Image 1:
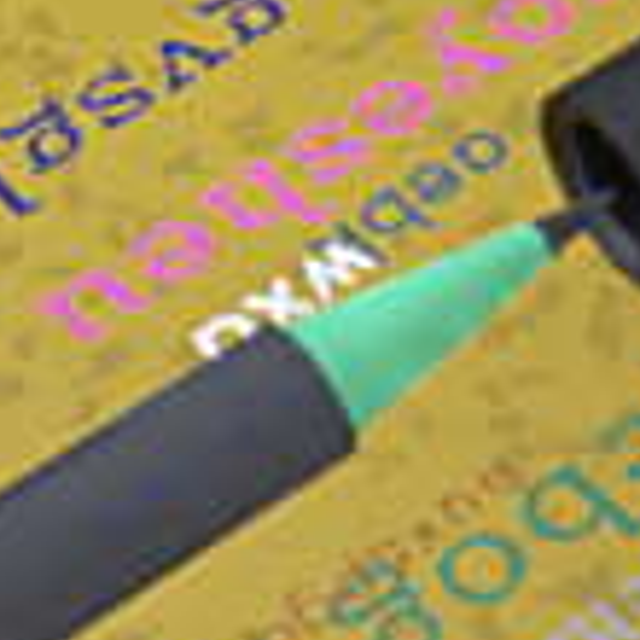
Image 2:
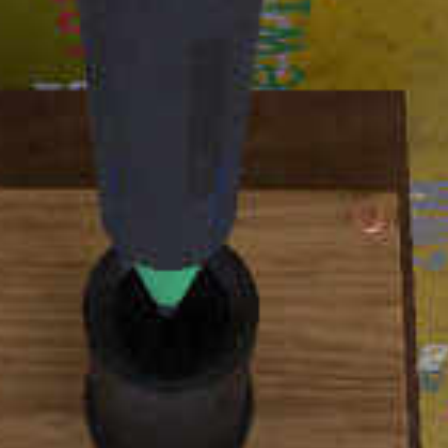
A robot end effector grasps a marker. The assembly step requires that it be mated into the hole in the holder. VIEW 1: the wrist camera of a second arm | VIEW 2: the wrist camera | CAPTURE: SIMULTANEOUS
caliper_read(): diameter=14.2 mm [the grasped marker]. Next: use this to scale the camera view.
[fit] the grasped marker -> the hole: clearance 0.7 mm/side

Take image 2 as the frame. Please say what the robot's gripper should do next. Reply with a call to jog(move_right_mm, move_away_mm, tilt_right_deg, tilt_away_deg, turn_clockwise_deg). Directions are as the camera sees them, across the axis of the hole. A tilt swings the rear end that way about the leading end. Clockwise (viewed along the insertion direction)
jog(0.4, 0.5, 0, 0, 0)
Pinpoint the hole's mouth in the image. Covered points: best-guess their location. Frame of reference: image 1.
x=609, y=196
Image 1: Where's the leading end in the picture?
x=610, y=196
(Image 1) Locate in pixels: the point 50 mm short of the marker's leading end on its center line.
x=159, y=484
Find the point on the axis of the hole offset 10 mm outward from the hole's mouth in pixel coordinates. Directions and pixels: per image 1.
x=524, y=251
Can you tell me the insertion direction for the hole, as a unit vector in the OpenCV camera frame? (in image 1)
[0.77, -0.53, 0.36]
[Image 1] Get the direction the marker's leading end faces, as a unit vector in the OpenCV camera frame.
[0.77, -0.53, 0.36]
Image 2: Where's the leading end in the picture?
x=167, y=310
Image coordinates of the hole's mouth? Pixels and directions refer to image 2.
x=170, y=307
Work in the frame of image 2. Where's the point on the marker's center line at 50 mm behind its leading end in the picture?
x=168, y=139
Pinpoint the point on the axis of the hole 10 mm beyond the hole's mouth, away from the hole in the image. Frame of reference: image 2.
x=171, y=280
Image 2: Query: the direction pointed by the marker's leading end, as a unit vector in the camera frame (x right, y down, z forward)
[0.02, 0.31, 0.95]
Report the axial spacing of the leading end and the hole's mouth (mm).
0 mm
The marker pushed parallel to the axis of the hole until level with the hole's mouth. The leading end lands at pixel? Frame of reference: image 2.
x=167, y=311
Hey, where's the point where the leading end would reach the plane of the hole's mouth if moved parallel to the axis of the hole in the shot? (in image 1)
x=611, y=195
